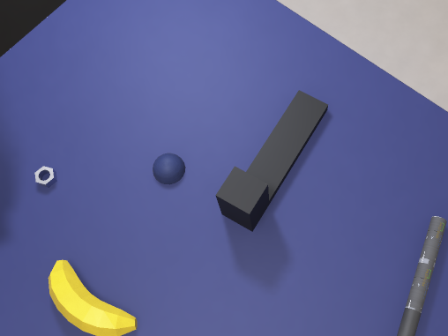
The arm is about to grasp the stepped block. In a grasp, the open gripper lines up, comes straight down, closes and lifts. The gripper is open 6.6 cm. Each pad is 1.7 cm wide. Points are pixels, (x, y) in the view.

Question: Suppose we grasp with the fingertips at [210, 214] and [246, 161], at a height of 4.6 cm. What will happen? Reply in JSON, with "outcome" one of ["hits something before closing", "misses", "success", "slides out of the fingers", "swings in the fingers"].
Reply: {"outcome": "success"}
